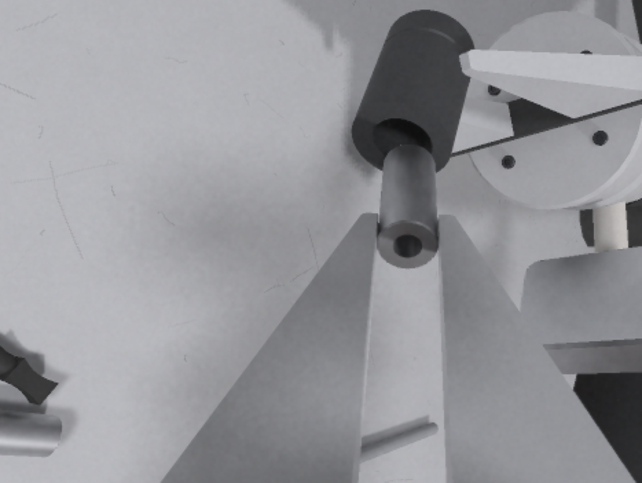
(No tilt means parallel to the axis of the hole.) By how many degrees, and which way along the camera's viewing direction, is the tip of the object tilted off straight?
19° away from the camera
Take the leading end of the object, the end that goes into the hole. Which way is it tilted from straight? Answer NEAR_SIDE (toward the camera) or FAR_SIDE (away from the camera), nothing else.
FAR_SIDE
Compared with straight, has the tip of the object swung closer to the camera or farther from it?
farther
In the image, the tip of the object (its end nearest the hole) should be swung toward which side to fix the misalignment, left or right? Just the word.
right
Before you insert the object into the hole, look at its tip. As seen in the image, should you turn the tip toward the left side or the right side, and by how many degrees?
The right side, 8 degrees
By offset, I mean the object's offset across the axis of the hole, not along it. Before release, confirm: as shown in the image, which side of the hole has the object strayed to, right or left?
Right
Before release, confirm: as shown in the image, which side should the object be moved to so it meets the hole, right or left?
Left
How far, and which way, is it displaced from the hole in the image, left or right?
3 mm right
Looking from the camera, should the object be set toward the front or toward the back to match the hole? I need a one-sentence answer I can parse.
It should be set toward the front.
